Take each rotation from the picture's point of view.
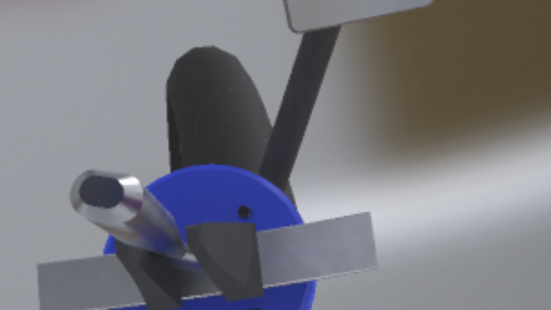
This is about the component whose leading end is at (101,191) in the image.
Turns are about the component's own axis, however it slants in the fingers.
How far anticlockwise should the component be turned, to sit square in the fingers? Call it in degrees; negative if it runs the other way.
17
